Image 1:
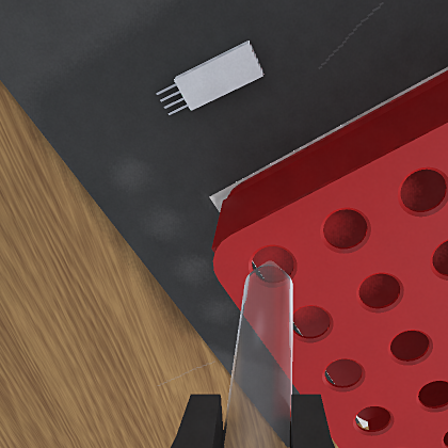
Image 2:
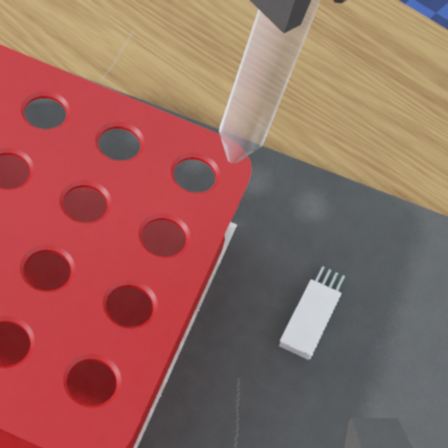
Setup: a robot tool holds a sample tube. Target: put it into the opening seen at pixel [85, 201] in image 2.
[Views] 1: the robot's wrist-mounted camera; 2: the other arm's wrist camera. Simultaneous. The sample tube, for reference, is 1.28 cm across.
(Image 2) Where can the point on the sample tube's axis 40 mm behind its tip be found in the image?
(268, 61)
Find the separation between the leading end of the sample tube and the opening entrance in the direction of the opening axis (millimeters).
20 mm
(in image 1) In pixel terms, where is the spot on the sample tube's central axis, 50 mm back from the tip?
(261, 382)
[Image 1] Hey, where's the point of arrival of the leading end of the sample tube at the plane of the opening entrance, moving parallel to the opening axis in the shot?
(271, 234)
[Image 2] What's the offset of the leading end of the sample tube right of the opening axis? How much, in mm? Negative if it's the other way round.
+39
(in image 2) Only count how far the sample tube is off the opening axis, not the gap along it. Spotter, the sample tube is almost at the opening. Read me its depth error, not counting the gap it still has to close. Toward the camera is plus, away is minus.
-13 mm
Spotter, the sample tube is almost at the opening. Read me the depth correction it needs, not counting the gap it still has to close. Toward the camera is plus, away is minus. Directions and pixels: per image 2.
+13 mm
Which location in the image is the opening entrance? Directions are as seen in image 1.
(379, 293)
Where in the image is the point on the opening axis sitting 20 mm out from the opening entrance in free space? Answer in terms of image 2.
(90, 161)
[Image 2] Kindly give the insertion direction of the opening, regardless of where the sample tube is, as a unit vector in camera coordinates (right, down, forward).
[-0.13, 0.50, 0.86]
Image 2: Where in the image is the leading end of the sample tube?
(233, 159)
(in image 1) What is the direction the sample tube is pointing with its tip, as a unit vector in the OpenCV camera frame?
[0.03, -0.53, 0.84]
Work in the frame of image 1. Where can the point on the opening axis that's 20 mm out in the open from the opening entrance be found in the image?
(389, 328)
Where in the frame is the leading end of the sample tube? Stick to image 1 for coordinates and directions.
(270, 265)
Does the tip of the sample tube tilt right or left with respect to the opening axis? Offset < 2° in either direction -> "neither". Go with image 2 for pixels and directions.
neither
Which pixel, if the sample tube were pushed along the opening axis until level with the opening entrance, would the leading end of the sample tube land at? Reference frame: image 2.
(219, 198)
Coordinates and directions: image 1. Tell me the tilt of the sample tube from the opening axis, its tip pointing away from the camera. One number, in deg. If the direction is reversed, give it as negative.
0
